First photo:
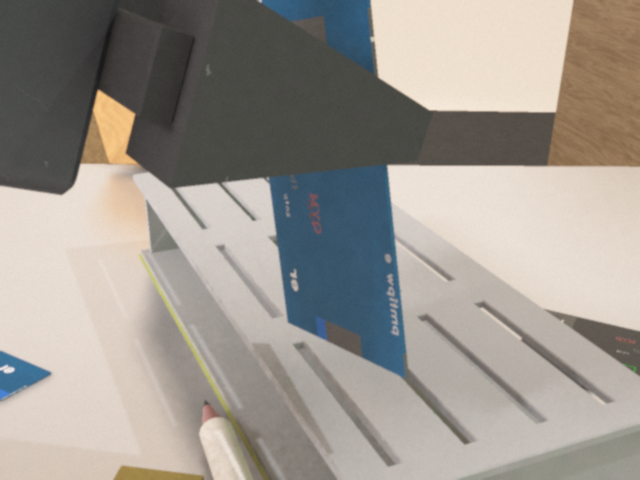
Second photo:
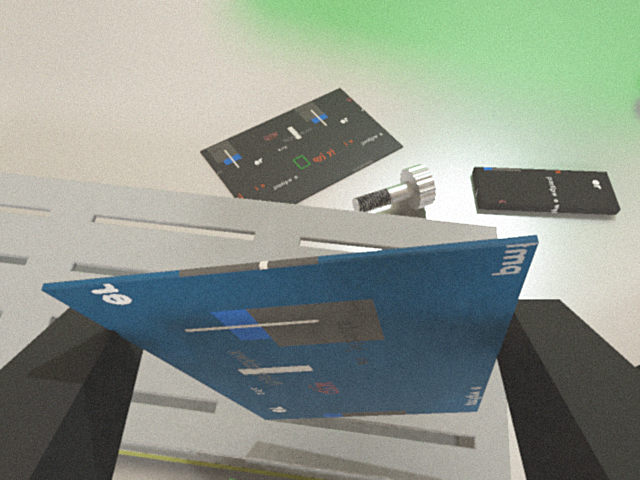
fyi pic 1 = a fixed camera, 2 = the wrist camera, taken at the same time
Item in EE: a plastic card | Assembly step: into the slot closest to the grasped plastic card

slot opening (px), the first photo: [340, 395]
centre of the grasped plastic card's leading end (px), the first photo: [341, 347]
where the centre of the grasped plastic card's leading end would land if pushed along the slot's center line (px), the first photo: [342, 389]
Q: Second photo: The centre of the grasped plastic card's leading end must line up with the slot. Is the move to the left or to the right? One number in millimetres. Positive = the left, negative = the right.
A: -2
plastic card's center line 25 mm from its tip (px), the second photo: [352, 392]
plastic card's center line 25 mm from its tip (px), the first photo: [329, 244]
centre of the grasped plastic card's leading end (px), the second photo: [367, 414]
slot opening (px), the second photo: [371, 428]
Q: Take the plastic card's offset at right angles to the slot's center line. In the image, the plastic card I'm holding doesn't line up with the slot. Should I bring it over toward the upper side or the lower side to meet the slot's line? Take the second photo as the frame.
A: lower
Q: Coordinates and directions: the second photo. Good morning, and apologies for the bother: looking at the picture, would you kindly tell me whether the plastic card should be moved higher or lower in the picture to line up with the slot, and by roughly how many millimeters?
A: Lower, by 2 mm
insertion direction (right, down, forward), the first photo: [0.02, 0.92, 0.39]
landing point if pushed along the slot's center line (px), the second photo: [363, 422]
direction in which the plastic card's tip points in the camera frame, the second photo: [0.21, 0.48, 0.85]
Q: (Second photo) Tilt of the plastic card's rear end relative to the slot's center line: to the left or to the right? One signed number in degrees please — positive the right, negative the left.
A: -12
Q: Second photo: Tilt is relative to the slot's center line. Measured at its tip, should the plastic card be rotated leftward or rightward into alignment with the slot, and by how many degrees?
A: Leftward, 12°
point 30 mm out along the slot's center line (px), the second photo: [383, 407]
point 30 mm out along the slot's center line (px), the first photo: [339, 282]
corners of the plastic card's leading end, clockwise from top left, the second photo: [270, 416], [470, 408], [471, 412], [270, 419]
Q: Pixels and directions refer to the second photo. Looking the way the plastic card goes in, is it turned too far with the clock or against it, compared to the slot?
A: Against it
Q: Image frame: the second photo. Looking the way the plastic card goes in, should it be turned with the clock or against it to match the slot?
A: With it
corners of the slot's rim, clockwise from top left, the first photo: [292, 343], [303, 340], [401, 461], [388, 465]
